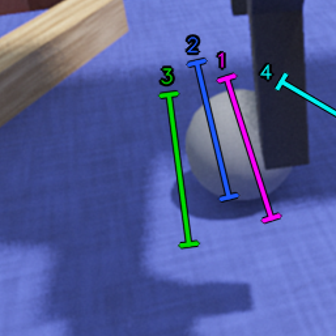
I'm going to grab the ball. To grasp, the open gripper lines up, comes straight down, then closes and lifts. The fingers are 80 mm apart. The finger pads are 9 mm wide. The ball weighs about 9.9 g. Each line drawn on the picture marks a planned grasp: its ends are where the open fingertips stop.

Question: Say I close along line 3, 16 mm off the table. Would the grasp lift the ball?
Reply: No
